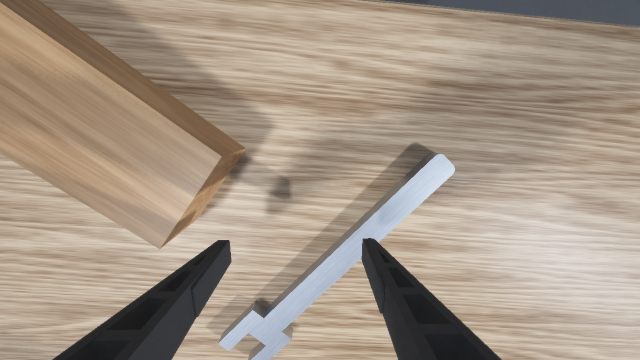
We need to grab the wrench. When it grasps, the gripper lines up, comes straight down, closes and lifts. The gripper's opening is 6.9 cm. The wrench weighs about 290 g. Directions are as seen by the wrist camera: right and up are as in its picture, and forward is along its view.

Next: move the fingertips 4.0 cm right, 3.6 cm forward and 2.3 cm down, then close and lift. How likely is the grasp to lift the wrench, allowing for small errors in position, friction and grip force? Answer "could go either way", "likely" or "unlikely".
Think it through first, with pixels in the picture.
Open fingertips: [309, 268] and [410, 266]
Their height above the table: 0.8 cm
Way in: a finger hits the wrench at [307, 276].
Answer: unlikely
